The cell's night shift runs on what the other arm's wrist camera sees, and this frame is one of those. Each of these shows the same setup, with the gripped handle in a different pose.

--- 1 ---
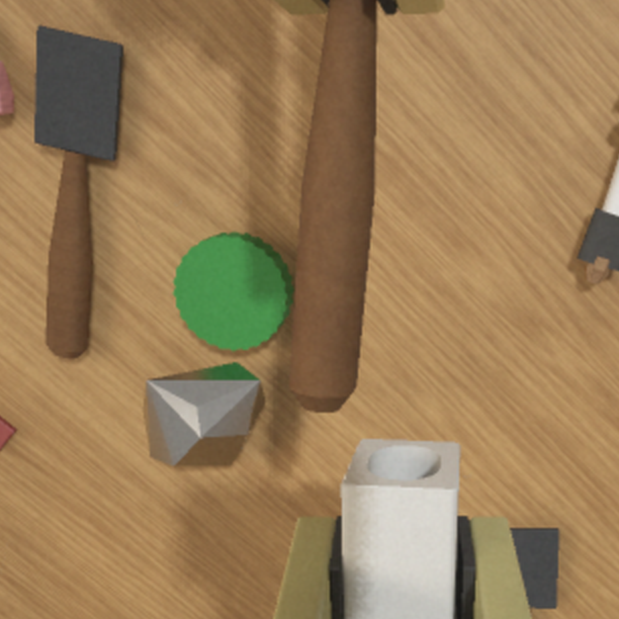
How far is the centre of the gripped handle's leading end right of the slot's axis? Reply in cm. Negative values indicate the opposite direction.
-1.60
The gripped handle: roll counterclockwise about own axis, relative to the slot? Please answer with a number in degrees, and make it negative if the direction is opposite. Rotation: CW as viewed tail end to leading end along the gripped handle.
0
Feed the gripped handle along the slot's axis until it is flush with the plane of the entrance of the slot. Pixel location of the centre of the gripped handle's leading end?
(323, 461)
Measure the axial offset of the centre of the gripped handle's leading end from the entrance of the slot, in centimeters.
1.17

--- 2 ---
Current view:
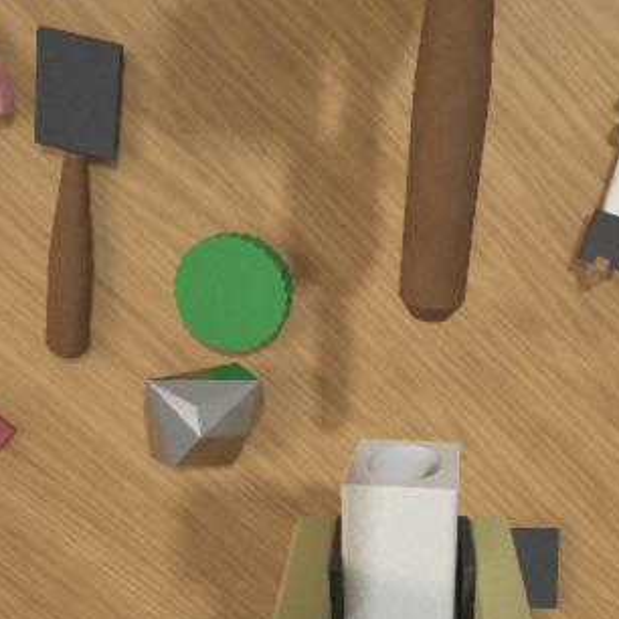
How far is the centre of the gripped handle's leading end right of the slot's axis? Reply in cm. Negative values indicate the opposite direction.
0.45
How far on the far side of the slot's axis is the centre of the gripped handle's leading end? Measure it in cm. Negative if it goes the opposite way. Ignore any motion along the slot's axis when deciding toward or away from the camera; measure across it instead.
0.26
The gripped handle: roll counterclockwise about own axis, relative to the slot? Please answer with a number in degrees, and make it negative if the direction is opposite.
0
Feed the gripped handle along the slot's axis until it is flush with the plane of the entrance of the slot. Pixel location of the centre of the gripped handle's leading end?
(427, 457)
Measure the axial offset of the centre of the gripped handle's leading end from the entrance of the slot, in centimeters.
2.94

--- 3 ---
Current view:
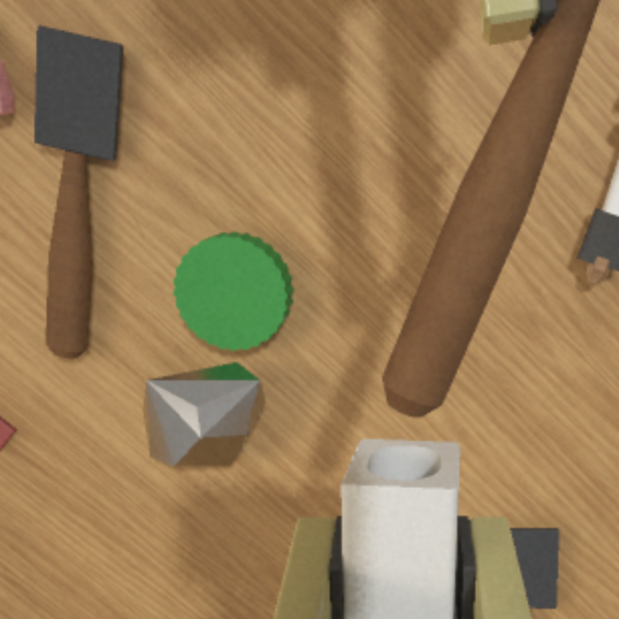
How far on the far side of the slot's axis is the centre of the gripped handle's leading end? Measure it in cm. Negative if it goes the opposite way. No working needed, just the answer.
-0.32
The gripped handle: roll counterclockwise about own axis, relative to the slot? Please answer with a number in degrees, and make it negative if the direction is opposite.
3
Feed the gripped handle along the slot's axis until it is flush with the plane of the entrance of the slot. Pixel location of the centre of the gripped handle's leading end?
(404, 467)
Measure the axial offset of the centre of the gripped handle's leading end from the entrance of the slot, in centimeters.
1.25

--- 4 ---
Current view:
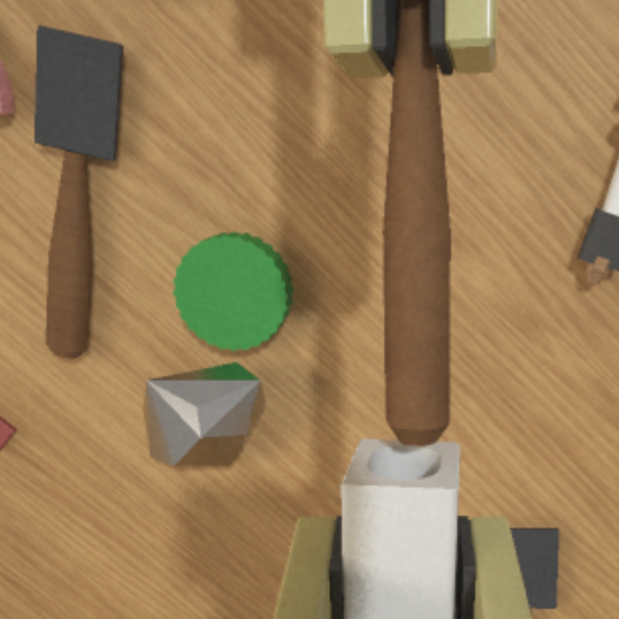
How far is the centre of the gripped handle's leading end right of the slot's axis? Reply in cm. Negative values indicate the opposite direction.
0.24
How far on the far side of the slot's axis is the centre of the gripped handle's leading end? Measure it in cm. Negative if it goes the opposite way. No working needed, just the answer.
0.19
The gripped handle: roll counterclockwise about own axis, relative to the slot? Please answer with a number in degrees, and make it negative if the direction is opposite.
12
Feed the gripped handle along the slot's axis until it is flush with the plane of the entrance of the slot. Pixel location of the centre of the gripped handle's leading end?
(417, 458)
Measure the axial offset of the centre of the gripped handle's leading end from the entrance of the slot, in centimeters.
0.39

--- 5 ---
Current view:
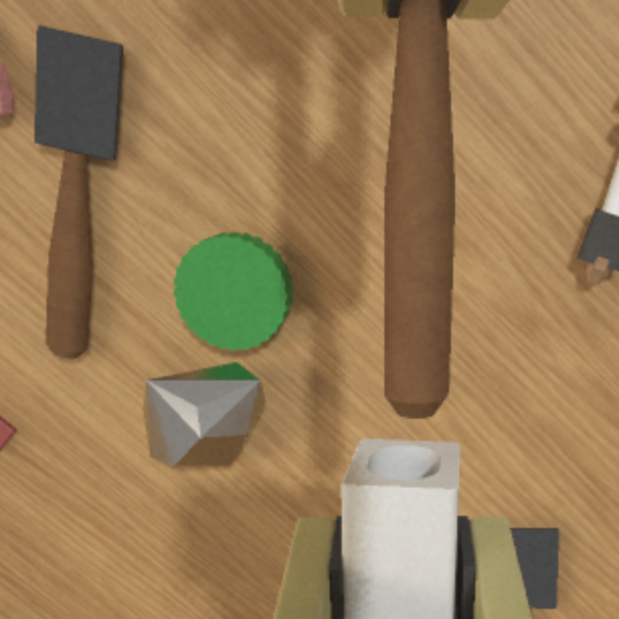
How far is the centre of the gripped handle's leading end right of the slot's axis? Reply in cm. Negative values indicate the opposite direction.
0.22
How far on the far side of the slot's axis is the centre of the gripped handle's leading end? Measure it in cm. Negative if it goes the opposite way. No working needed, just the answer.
-0.02
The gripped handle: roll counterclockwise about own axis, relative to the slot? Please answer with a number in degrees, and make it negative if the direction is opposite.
-1
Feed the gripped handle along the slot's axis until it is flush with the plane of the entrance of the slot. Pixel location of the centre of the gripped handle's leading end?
(415, 462)
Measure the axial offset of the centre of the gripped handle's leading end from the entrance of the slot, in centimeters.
1.07

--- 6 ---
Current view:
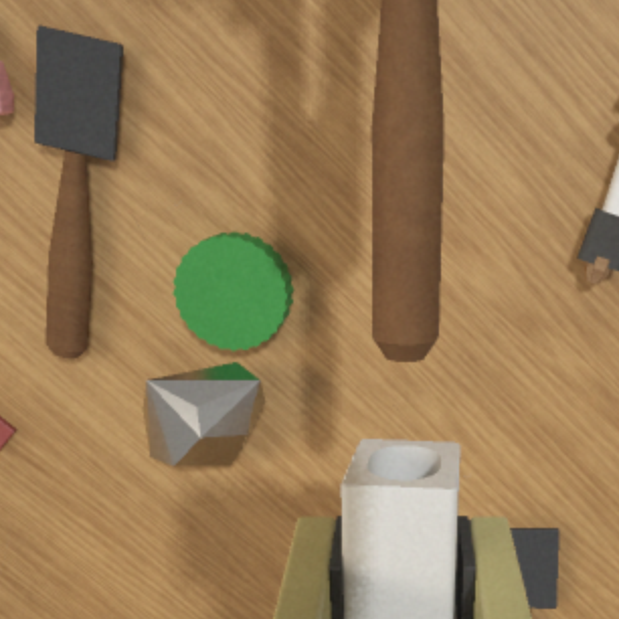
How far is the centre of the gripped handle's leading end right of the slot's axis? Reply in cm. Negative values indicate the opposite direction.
0.00
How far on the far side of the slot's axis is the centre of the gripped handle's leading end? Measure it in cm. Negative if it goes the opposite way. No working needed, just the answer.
0.00
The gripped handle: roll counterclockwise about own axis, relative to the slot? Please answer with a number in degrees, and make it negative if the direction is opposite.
0
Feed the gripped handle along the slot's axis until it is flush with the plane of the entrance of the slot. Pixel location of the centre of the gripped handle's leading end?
(404, 461)
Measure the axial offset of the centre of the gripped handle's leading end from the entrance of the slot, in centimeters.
2.14

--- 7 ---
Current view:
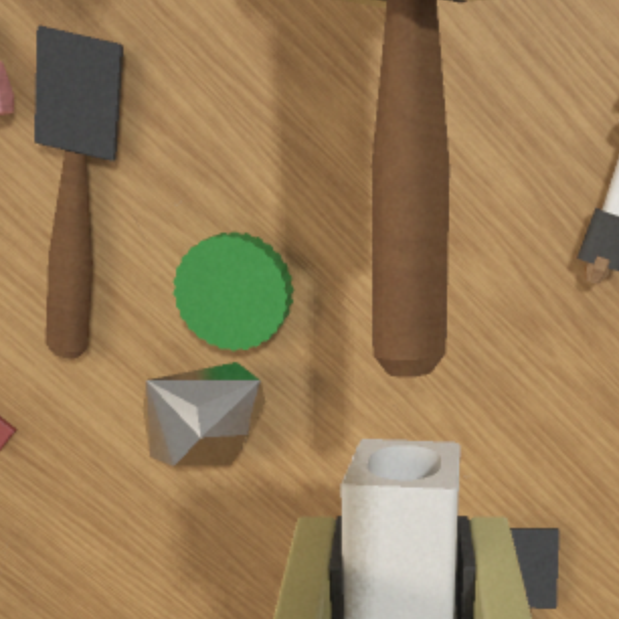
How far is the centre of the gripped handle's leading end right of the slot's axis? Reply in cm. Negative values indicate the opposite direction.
0.08
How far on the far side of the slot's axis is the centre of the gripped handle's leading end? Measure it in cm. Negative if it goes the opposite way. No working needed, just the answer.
1.02
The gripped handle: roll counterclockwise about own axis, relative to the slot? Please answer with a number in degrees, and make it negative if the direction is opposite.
-35
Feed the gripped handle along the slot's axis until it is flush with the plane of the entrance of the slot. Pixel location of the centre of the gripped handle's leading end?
(408, 444)
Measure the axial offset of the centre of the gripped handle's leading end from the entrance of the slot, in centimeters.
1.54

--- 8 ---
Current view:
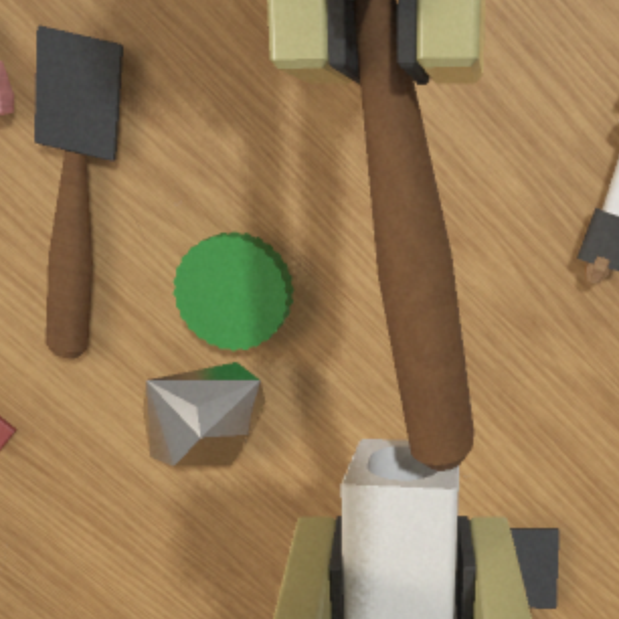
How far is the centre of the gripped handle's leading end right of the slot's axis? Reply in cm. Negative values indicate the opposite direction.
0.79
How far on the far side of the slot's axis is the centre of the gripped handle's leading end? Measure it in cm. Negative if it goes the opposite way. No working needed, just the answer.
-0.03
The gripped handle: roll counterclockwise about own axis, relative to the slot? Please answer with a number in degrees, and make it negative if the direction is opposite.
-2
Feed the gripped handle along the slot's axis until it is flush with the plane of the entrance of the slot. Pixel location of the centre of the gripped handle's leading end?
(444, 463)
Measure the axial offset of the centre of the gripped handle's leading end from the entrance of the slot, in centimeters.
0.16
